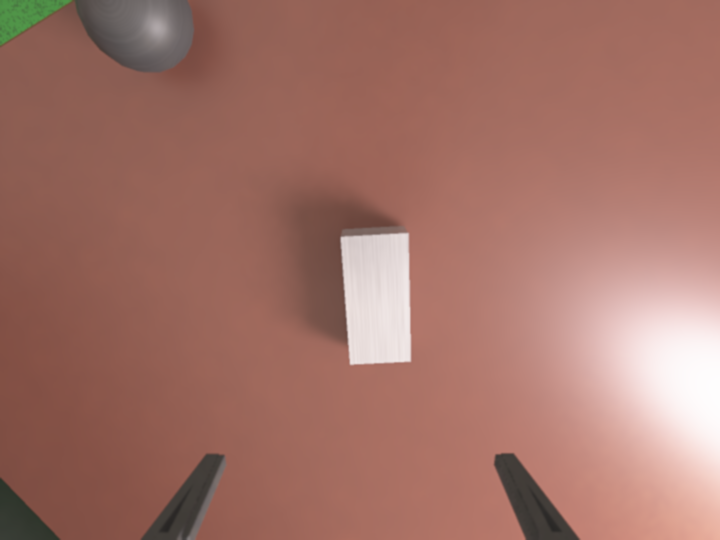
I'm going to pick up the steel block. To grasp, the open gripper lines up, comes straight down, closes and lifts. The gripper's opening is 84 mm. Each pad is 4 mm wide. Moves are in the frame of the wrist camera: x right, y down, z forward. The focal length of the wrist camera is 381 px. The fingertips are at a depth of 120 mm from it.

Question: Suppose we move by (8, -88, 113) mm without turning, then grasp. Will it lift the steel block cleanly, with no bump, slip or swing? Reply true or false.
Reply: false

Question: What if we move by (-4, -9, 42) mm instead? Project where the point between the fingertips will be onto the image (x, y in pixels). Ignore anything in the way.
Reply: (350, 388)

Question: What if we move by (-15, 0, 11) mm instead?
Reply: (315, 442)
